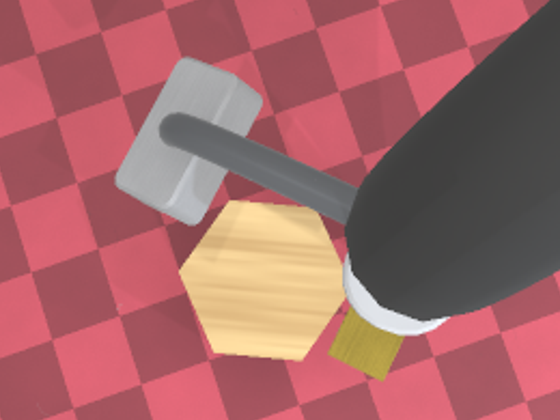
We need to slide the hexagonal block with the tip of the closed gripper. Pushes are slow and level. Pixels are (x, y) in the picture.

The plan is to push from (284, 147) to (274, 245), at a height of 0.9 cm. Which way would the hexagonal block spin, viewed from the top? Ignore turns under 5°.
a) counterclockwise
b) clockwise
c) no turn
c
